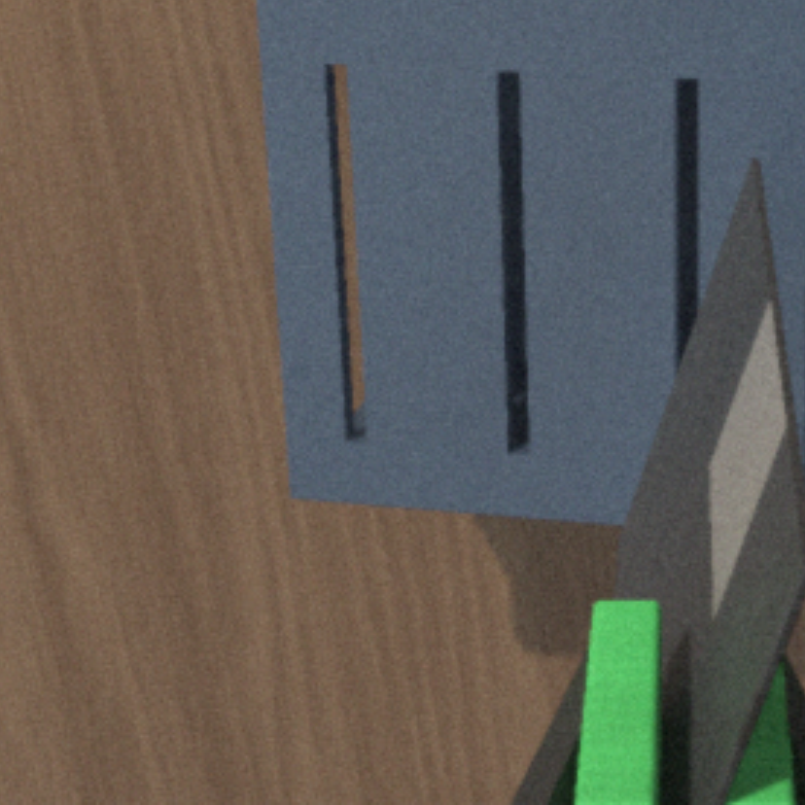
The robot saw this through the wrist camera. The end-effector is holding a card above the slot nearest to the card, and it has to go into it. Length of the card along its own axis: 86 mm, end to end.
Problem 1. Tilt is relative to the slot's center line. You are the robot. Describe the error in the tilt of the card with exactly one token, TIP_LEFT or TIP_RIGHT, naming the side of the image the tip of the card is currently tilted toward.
TIP_LEFT
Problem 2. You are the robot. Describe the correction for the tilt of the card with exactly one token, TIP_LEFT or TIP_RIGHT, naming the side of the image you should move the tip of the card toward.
TIP_RIGHT
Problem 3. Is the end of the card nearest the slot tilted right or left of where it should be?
left
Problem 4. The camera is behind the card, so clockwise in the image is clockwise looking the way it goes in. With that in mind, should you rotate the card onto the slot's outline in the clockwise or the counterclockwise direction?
Rotate it in the counterclockwise direction.
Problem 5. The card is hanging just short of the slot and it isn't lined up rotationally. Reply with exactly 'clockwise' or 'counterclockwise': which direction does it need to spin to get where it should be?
counterclockwise
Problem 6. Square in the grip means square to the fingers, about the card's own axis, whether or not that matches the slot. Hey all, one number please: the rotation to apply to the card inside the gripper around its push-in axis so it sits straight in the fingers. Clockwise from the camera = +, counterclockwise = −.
-18°
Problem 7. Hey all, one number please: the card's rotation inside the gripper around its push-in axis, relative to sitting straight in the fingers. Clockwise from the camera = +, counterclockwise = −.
18°
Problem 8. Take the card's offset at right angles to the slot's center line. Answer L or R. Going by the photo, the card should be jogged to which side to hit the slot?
L
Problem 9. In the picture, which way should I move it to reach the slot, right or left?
left
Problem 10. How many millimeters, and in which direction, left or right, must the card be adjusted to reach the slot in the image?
3.5 mm, left
